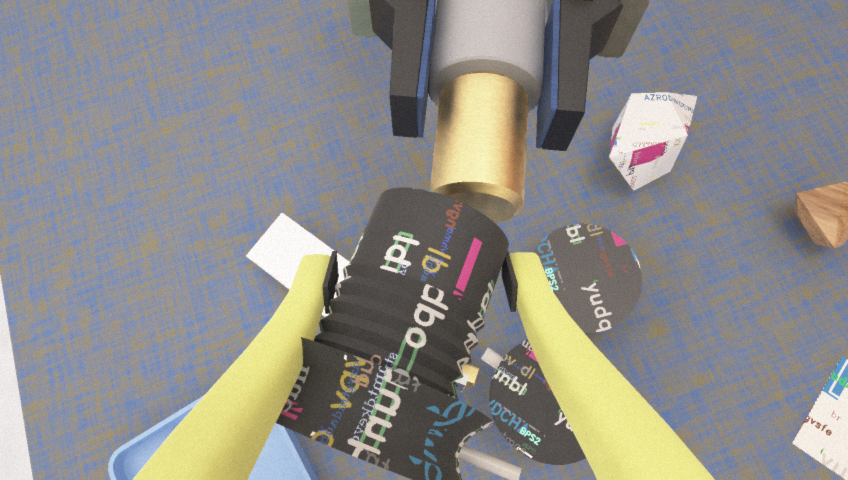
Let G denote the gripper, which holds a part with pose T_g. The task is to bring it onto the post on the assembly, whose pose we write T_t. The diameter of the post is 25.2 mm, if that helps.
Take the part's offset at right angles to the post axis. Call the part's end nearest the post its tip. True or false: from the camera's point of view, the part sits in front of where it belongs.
True
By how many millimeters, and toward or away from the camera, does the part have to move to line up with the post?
6.0 mm away from the camera.
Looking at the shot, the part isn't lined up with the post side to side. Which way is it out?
Left
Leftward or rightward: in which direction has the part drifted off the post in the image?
Leftward
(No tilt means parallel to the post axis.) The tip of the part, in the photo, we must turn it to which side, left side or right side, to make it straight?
left
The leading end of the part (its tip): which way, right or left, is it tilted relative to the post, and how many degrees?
Right, 15°
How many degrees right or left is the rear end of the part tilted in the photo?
15° left.
